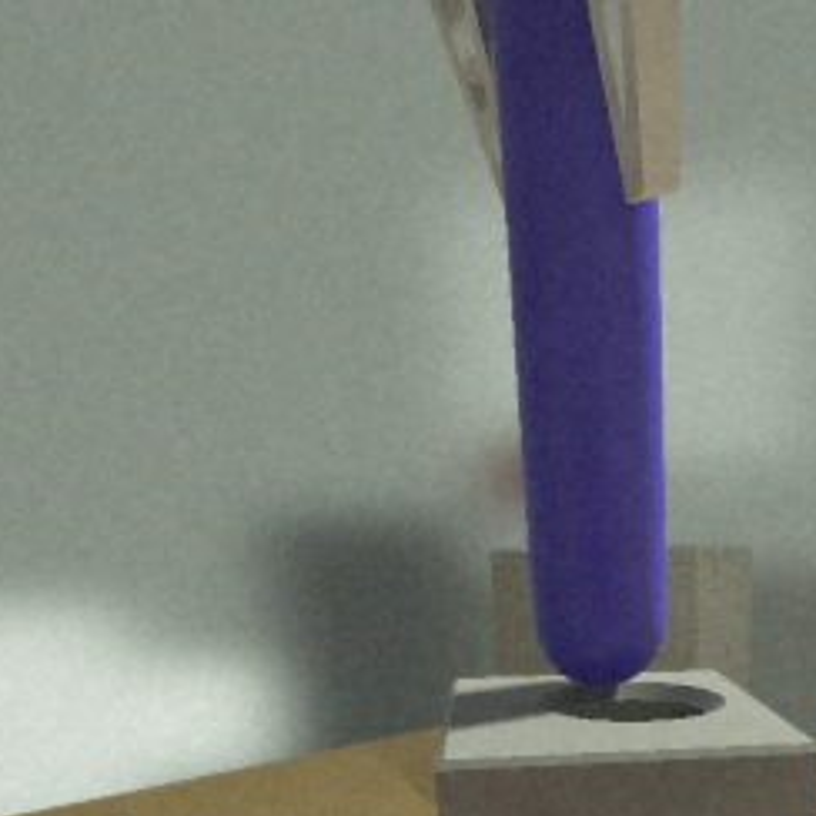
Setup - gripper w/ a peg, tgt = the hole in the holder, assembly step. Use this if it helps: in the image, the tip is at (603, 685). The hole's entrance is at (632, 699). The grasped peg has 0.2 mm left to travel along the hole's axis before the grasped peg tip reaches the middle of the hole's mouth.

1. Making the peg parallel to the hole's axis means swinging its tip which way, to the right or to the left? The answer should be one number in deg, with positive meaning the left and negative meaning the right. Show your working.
Tip at (603, 685)
50 mm back along its center line: (583, 242)
If it were straight, that would be at (597, 237)
The difference has a component of 14.1 px to the left
At about 8.97 px/mm, that's 14.1 / 8.97 = 1.6 mm
Its rear end leans asin(1.6 / 50) = 2° that way, so its tip points to the right
=> +2
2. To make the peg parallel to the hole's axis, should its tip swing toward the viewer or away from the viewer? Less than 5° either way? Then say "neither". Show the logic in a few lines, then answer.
If it were straight, the peg would be seen about 79° from end-on
It's seen about 81° from end-on
Its rear end leans 81 - 79 = 2° away from the viewer, so its tip points toward the viewer
=> neither
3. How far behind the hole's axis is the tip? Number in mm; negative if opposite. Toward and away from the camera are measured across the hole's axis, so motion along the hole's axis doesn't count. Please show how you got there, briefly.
Tip at (603, 685), hole at (632, 699)
Gap along the axis ≈ 0.2 mm
Pushed straight in, it lands at (603, 686)
Its miss has a component of 13.0 px away from the viewer
Scale that way ≈ 1.64 px/mm
Offset = 13.0 / 1.64 = 7.9 mm
=> +7.9
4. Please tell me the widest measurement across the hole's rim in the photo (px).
153
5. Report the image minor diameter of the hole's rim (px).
33
